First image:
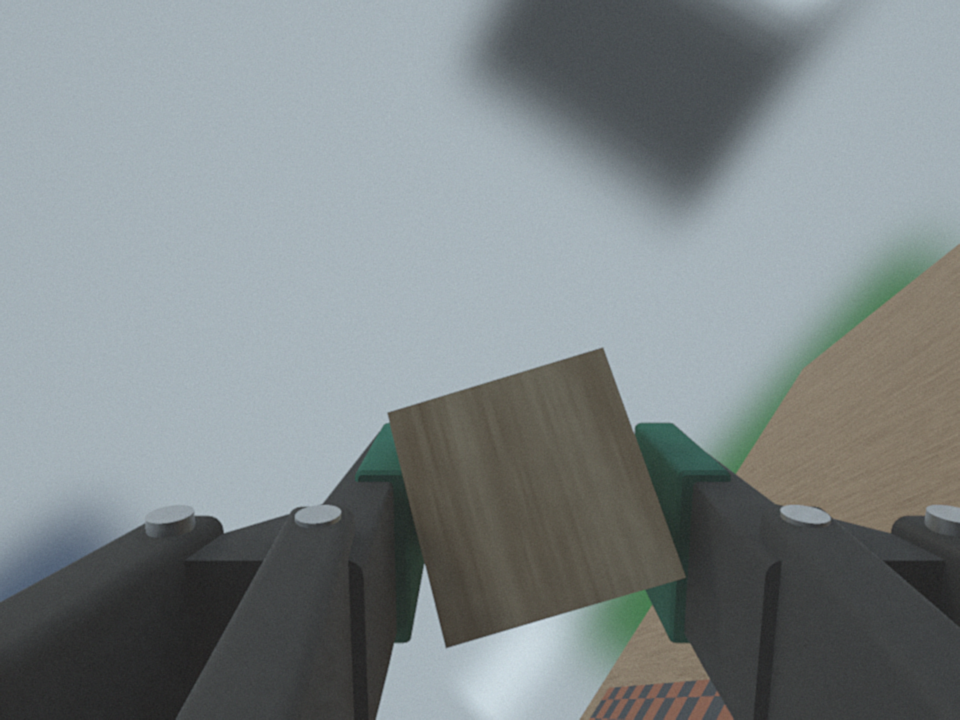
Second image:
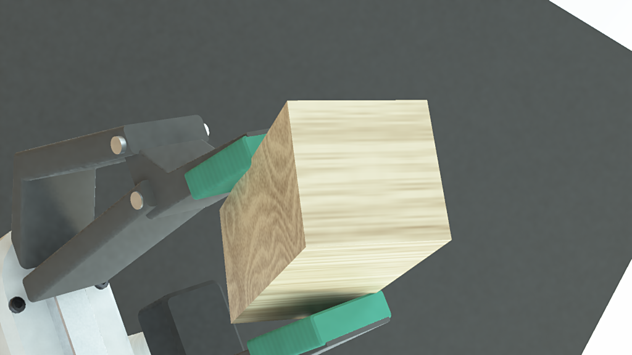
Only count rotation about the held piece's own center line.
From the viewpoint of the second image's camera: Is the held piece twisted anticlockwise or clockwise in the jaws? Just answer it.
Clockwise
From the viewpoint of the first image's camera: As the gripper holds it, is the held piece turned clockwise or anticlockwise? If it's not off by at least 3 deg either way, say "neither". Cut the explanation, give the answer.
Anticlockwise
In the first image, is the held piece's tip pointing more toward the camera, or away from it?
Away
